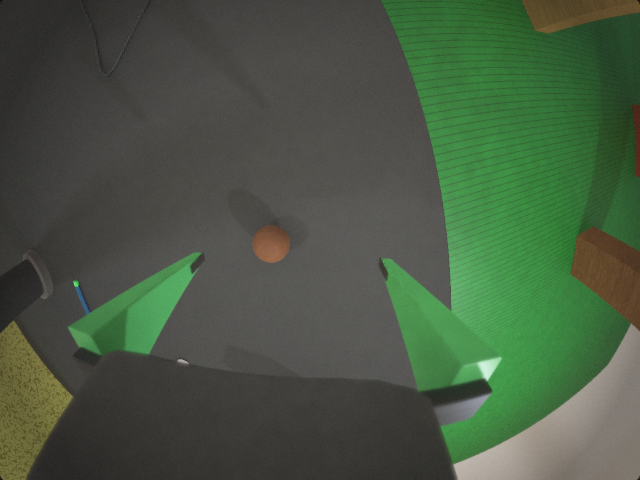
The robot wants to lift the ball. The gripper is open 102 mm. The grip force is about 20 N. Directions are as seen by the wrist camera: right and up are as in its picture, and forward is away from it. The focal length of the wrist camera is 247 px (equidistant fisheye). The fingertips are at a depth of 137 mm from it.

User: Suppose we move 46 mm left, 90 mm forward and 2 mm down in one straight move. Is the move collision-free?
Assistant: No

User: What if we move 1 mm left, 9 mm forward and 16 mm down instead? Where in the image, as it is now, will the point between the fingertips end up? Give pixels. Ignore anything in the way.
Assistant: [289, 285]

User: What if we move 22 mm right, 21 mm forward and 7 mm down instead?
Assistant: [326, 268]

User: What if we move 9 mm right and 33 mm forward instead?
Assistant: [307, 255]

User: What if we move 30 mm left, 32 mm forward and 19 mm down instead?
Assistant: [253, 282]

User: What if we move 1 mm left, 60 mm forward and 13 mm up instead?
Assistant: [296, 237]

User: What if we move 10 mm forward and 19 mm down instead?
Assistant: [291, 289]

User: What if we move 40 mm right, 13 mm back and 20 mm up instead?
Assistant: [364, 221]

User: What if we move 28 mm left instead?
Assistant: [241, 258]
